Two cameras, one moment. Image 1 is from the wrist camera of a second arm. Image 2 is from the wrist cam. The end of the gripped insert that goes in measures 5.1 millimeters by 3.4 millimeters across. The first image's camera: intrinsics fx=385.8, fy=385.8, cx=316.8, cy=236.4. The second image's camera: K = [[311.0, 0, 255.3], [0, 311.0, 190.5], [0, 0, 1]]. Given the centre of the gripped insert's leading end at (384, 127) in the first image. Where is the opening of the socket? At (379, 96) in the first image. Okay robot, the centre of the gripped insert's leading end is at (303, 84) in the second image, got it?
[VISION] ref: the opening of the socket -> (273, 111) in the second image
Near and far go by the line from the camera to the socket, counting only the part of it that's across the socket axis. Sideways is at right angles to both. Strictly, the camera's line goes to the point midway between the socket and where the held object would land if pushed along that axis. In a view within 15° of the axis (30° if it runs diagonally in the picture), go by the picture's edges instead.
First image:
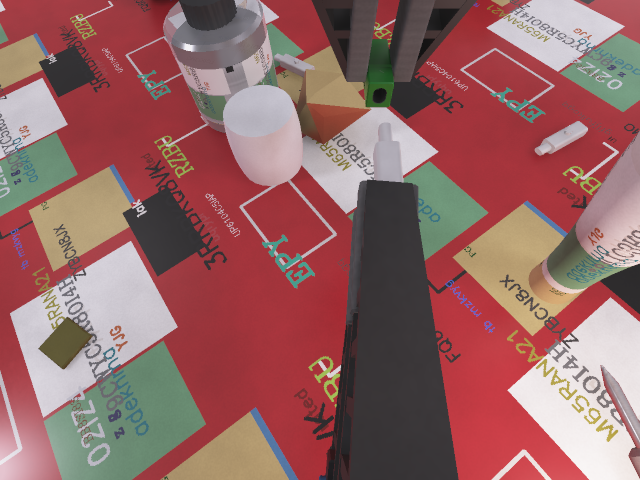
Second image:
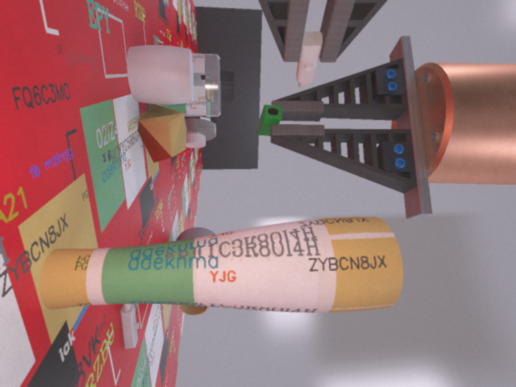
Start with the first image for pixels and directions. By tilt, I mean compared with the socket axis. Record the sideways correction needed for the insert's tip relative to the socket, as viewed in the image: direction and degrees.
Left, 2°
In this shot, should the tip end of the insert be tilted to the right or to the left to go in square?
It should be tilted to the left.
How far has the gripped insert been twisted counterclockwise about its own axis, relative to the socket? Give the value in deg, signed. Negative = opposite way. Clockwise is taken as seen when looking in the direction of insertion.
+1
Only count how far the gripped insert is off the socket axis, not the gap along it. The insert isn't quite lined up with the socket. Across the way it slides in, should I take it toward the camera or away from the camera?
away
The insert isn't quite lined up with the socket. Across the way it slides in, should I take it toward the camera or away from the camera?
away
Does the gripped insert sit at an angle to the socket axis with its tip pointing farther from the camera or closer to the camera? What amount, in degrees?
closer, 11°
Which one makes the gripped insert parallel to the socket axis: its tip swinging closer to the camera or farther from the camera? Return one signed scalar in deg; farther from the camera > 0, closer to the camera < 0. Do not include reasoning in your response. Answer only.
+11
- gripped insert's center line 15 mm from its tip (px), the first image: (388, 178)
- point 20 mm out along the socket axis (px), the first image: (385, 142)
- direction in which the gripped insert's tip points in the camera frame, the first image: [-0.01, -0.95, 0.32]
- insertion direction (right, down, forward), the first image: [0.00, -0.86, 0.50]
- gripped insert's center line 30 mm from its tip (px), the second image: (311, 39)
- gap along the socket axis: 24 mm
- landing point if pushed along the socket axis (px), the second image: (290, 110)
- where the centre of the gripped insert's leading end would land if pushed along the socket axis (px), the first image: (377, 69)
